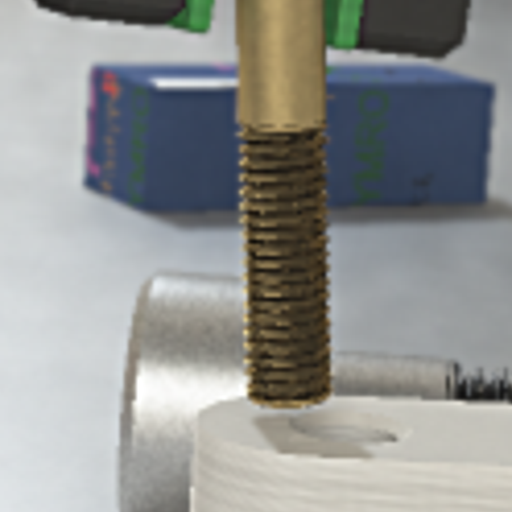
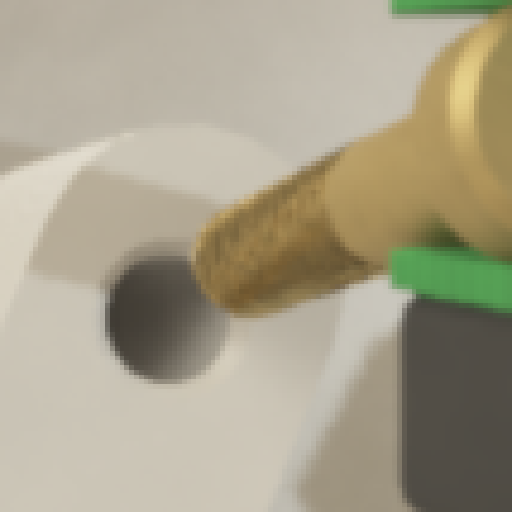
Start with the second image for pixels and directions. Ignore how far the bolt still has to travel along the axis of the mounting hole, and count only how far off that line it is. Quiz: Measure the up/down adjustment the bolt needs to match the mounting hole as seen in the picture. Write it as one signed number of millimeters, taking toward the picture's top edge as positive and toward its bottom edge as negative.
-3.7 mm

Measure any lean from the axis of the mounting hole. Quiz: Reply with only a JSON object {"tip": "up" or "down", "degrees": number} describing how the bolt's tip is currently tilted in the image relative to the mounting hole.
{"tip": "down", "degrees": 6}

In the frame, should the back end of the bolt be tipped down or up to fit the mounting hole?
down

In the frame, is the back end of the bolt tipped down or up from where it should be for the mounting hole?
up

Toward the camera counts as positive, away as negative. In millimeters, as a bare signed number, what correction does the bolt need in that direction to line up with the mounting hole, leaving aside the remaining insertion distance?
4.8
